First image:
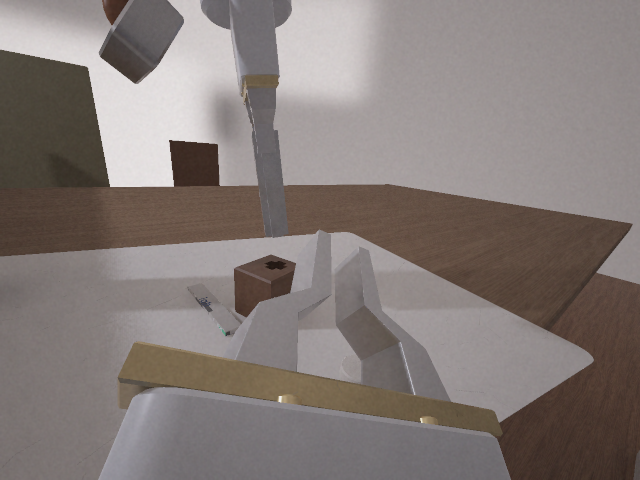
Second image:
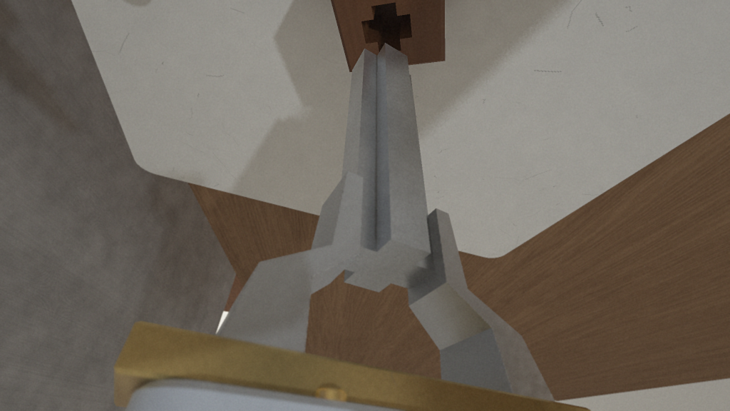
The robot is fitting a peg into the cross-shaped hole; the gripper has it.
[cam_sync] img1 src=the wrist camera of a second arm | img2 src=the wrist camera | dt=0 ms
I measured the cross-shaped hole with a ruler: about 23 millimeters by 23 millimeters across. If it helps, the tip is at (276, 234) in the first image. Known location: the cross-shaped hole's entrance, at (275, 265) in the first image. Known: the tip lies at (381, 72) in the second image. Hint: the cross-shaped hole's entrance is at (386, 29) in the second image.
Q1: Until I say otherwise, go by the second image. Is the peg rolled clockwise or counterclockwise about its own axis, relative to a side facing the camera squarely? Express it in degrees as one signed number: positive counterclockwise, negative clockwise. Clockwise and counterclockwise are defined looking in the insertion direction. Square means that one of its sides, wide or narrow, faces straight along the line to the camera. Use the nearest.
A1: -32

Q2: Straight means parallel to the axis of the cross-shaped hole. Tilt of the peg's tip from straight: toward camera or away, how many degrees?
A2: Away, 7°

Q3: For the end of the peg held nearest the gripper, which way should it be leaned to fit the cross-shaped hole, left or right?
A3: left

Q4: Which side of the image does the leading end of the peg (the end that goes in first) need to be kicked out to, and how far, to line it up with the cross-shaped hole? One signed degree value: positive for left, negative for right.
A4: -4°

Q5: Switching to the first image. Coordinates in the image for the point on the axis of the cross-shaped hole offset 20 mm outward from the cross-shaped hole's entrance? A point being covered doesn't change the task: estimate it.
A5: (276, 247)

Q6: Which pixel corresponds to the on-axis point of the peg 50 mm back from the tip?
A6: (270, 183)

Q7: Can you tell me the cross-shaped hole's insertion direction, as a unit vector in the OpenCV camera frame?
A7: [-0.07, 0.94, 0.34]

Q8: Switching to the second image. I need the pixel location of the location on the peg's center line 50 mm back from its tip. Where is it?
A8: (382, 149)

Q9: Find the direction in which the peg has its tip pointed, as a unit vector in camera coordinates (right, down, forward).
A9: [0.02, -0.76, 0.65]

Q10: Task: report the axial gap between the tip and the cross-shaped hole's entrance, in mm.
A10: 34 mm

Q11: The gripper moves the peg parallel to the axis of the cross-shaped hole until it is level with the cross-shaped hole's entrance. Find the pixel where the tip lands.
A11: (386, 29)

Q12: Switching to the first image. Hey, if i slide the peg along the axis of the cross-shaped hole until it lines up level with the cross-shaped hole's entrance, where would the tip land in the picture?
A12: (275, 265)

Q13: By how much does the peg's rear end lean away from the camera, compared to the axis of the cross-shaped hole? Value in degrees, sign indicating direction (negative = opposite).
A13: 0
